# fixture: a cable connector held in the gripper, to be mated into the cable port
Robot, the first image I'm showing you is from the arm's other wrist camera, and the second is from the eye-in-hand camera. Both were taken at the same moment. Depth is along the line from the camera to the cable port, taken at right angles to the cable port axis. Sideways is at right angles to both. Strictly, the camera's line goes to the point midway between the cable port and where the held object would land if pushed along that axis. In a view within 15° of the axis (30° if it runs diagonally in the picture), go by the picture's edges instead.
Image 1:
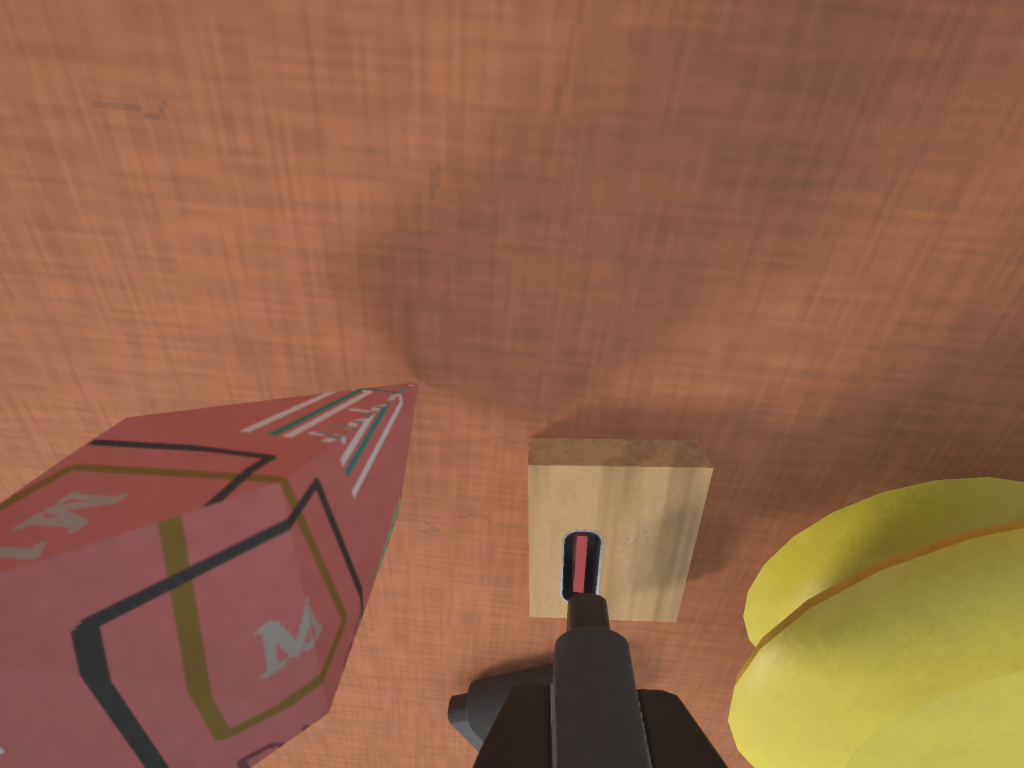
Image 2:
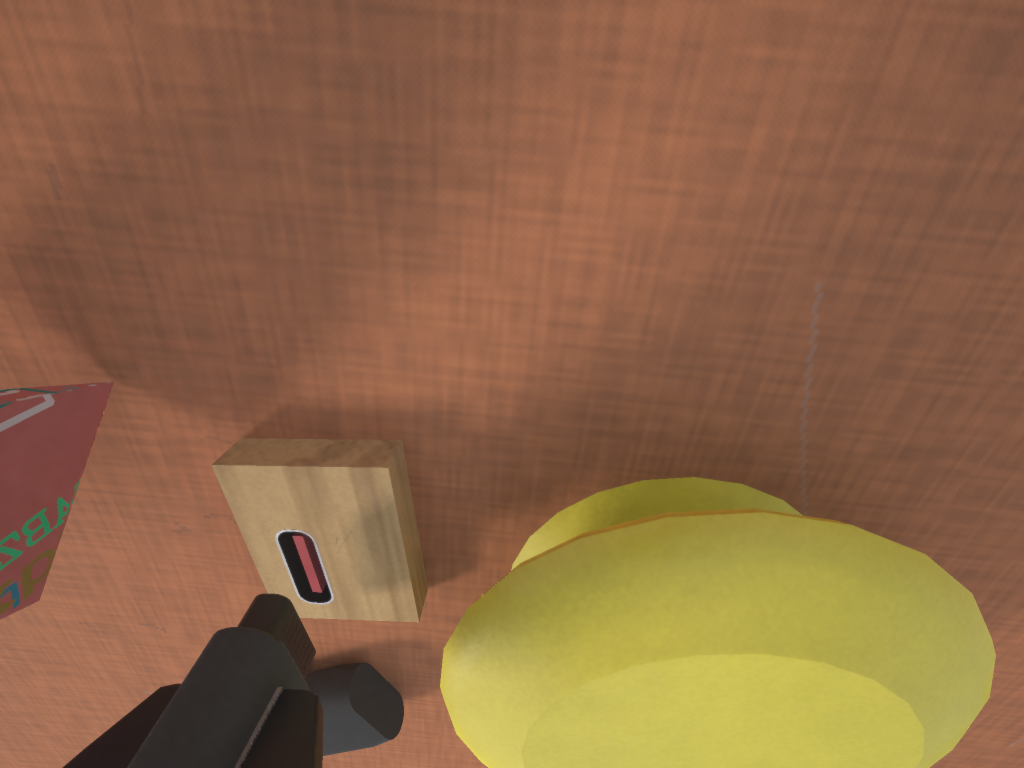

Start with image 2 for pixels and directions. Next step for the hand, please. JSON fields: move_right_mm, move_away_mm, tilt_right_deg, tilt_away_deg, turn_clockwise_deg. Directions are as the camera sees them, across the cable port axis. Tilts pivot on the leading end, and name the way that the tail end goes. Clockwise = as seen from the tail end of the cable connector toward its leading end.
{"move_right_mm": -2.1, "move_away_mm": -3.2, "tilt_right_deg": -2, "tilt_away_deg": -3, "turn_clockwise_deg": 0}
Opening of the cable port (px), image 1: (580, 568)
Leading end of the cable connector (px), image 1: (584, 625)
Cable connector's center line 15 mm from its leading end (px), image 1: (593, 729)
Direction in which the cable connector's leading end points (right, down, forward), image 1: [0.06, -0.51, 0.86]
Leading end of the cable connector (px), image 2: (287, 625)
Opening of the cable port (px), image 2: (305, 568)
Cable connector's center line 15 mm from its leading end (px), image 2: (235, 729)
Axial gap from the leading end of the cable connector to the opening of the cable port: 9 mm
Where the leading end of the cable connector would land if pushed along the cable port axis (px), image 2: (311, 582)
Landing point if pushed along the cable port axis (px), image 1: (580, 582)
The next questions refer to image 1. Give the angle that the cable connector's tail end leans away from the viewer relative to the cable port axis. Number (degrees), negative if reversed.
4
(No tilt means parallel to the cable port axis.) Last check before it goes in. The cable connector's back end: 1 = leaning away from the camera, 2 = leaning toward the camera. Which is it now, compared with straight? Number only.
1
